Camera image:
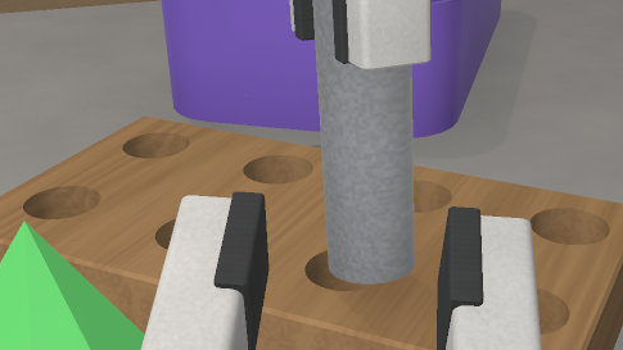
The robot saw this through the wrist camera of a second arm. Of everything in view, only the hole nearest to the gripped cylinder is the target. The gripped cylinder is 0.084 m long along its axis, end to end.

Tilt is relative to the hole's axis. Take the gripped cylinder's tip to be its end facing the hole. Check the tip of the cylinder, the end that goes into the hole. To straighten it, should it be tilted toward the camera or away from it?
Away from it
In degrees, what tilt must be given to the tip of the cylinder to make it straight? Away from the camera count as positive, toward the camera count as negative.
+5°
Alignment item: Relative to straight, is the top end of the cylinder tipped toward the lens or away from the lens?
The top end is tipped 5° away from the lens.
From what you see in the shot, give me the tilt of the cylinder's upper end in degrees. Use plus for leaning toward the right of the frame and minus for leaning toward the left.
-2°
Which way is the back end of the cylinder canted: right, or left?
It's canted left.
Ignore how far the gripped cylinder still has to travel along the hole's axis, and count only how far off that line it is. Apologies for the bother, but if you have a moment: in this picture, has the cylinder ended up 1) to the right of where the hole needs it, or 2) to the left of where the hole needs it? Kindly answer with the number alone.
1
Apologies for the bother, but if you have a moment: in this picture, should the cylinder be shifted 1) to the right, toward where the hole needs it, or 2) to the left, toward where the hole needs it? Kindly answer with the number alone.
2
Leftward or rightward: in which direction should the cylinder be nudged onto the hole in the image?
Leftward
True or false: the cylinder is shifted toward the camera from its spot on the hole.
True
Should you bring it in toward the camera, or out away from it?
Out away from it
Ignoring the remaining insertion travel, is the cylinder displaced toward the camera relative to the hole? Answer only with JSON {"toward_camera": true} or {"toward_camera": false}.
{"toward_camera": true}
